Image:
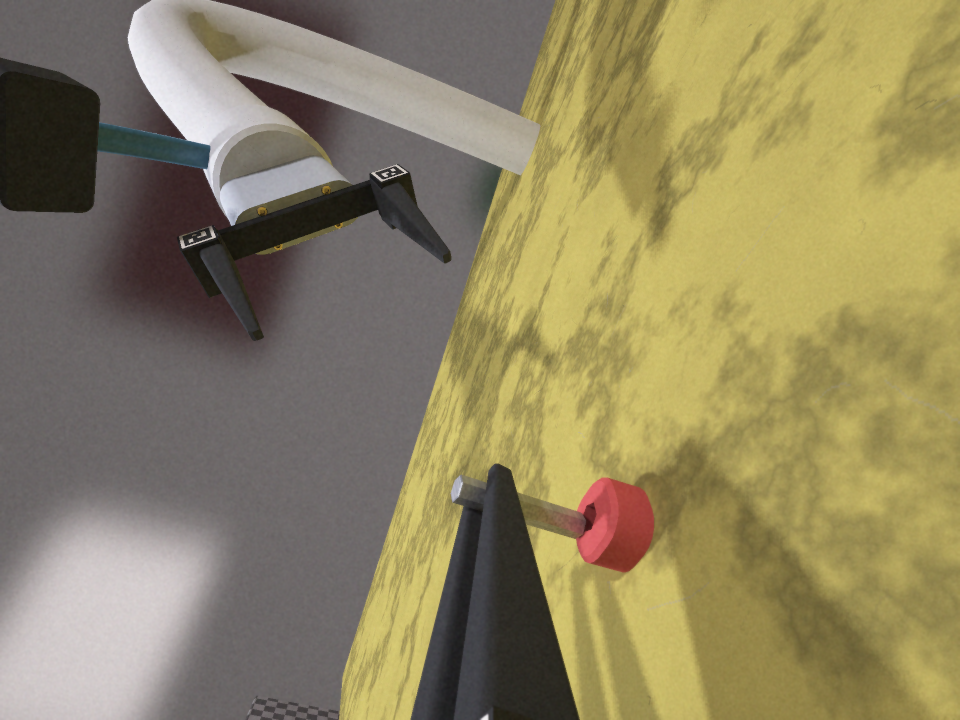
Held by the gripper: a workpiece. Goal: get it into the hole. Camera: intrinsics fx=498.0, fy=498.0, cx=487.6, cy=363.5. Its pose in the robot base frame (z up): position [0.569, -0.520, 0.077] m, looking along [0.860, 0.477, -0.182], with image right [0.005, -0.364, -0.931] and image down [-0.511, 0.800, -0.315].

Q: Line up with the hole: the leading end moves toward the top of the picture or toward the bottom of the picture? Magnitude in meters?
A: up, 0.003 m

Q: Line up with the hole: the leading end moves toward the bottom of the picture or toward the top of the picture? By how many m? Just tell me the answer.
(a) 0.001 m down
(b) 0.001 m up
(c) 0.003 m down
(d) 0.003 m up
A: d

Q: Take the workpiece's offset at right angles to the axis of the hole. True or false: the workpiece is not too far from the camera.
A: False

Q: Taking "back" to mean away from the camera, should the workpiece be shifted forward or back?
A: forward

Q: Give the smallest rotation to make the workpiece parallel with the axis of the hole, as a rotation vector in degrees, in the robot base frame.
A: [-6, 4, 0]

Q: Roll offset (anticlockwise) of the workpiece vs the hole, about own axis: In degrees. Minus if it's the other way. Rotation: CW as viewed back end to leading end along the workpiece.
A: 13

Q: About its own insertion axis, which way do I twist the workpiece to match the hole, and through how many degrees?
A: Clockwise, through 13 degrees.

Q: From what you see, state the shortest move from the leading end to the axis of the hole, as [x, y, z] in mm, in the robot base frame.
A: [-0.5, -4.6, 0.0]

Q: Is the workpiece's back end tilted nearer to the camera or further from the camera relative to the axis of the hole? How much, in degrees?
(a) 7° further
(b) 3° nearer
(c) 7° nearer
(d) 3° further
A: c

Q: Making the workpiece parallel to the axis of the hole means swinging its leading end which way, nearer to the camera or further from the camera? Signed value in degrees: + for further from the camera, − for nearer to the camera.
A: -7

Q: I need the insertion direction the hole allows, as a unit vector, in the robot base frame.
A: [0.00, 0.00, -1.00]

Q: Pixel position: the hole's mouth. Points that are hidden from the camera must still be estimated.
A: (588, 517)

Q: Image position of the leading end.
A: (579, 526)

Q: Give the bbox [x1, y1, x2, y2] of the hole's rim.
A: [581, 502, 596, 531]

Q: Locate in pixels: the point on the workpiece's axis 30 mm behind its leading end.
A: (485, 497)

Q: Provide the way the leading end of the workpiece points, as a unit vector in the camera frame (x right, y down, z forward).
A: [0.89, 0.35, 0.29]

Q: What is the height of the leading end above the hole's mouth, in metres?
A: 0.001 m

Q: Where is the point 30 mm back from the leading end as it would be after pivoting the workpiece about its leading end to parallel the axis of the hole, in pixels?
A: (480, 497)

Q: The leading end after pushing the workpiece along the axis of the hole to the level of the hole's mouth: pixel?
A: (581, 526)
